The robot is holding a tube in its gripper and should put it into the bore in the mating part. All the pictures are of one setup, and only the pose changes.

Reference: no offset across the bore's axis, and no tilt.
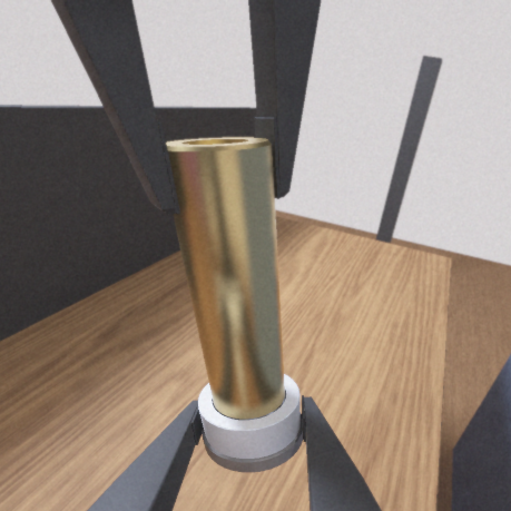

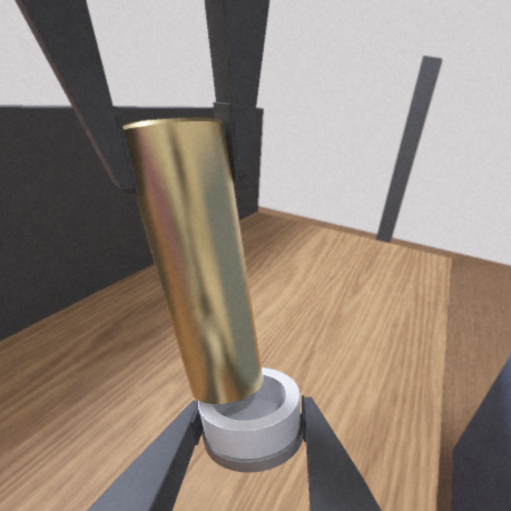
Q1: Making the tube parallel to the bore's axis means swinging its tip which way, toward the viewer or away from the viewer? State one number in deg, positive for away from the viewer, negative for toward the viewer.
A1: 7
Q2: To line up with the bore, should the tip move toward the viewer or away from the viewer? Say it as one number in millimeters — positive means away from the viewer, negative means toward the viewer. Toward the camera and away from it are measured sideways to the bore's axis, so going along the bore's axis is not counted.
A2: -4.2
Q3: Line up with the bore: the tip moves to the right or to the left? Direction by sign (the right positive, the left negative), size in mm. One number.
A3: 8.4
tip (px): (227, 384)
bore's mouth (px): (249, 395)

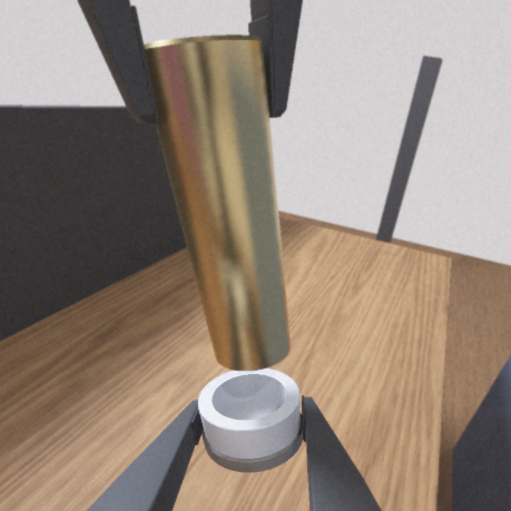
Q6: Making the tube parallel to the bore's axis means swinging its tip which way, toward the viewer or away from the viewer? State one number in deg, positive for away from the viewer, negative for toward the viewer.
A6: -1
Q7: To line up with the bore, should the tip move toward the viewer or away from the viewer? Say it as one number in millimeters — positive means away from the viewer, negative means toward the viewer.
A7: -4.3
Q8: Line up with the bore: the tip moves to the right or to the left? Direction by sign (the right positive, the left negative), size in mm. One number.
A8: -4.0
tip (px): (253, 348)
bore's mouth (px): (249, 395)
